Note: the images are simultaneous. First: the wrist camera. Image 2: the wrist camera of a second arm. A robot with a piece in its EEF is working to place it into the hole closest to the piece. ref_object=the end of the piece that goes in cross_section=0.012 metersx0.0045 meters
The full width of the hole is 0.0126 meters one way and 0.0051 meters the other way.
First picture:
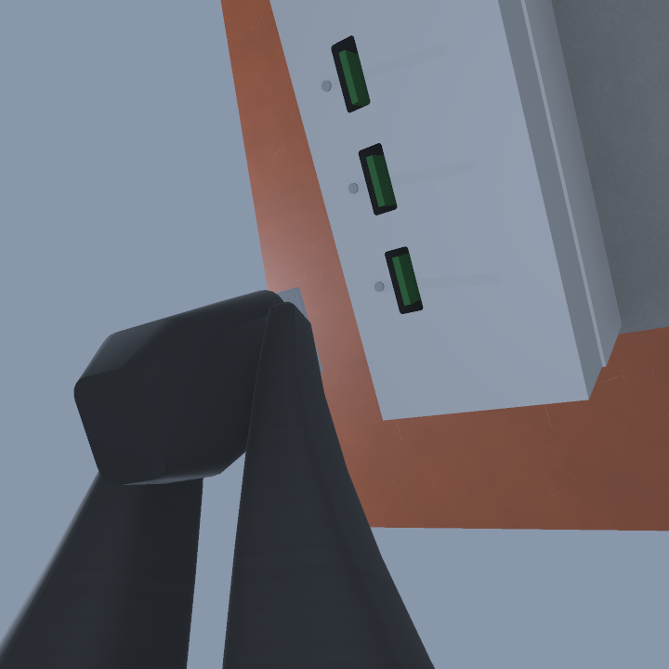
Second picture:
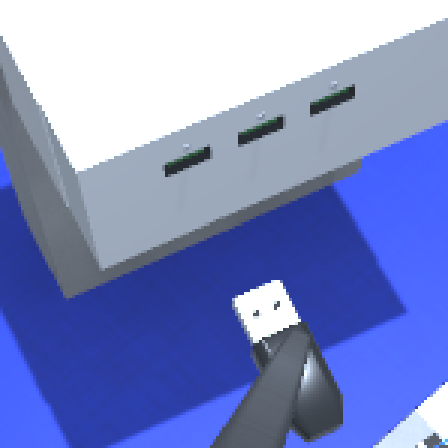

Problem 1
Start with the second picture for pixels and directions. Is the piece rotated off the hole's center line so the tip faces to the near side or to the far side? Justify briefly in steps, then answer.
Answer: If it were straight, the piece would be seen about 61° from end-on
It's seen about 73° from end-on
Its back end leans 73 - 61 = 12° to the far side, so its tip points to the near side
Answer: near side
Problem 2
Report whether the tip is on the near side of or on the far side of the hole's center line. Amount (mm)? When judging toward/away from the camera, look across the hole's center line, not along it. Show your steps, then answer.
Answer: The second picture: tip at (255, 291), hole at (188, 161)
The first picture: tip at (297, 333), hole at (403, 280)
Let g be the gap along the axis, d the offset away from the second picture's camera, and s the offset to the right in the second picture
s ≈ -1.3 mm
In the second picture it looks 32.5 mm out along the axis: 0.82 g + 0.57 d = 32.5
In the first picture it looks 15.9 mm out along the axis: 0.42 g - 0.9 d + 0.11 s = 15.9
Solving: g = 39.3 mm, d = 0.5 mm
Answer: far side, 0.5 mm
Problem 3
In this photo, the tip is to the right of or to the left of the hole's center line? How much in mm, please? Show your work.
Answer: Tip at (255, 291), hole at (188, 161)
Gap along the axis ≈ 39.2 mm
Pushed straight in, it lands at (184, 165)
Its miss has a component of 5.5 px left
Scale that way ≈ 4.15 px/mm
Offset = 5.5 / 4.15 = 1.3 mm
Answer: left, 1.3 mm
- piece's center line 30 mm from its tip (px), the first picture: (173, 399)
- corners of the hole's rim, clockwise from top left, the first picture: (383, 252), (407, 245), (423, 309), (400, 314)
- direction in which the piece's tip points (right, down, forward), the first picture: [0.30, -0.20, 0.93]
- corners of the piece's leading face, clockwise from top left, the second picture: (232, 298), (278, 277), (277, 284), (231, 304)
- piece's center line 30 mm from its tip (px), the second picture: (310, 405)
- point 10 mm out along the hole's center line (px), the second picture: (205, 192)
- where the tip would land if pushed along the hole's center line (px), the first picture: (409, 285)
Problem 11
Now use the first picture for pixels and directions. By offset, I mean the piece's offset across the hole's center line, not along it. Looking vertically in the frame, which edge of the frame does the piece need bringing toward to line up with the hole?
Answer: The top edge
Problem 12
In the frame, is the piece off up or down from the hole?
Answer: down
